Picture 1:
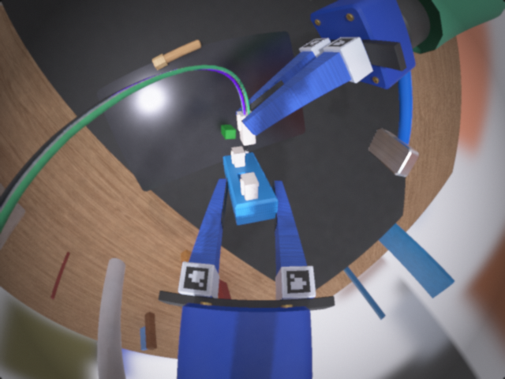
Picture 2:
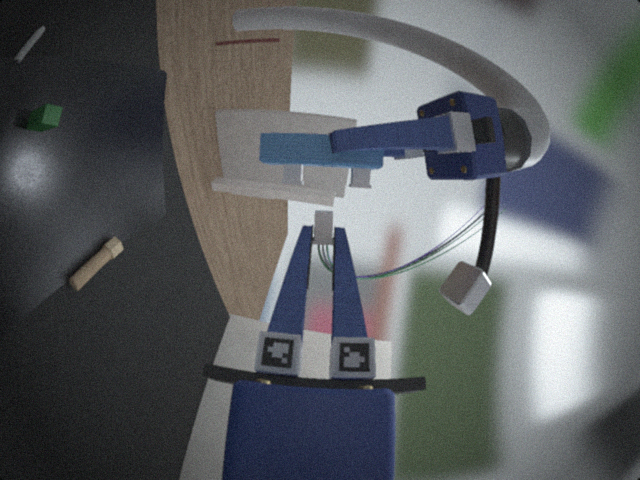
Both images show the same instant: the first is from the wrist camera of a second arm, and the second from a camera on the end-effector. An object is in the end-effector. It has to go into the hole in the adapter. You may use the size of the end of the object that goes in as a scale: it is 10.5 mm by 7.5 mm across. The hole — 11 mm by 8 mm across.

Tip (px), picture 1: (247, 141)
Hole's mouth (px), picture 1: (243, 176)
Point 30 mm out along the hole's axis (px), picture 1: (241, 136)
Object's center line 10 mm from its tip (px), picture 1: (246, 126)
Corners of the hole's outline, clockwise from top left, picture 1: (236, 173), (247, 171), (251, 180), (239, 182)
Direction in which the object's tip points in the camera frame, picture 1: [0.05, 0.78, 0.62]
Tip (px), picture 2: (324, 211)
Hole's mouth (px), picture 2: (327, 166)
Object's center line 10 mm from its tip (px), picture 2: (323, 228)
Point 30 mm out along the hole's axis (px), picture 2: (324, 217)
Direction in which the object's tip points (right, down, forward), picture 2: [0.04, -0.96, -0.28]
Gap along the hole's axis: 25.8 mm
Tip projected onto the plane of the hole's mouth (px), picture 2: (326, 165)
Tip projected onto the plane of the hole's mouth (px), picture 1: (249, 175)
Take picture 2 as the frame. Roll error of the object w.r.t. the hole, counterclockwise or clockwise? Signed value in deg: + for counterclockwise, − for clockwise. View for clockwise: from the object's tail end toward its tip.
2
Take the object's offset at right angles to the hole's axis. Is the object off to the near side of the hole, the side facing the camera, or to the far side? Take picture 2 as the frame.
near
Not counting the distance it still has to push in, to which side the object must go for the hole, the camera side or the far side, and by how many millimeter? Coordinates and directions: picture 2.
To the far side, 3.8 mm.
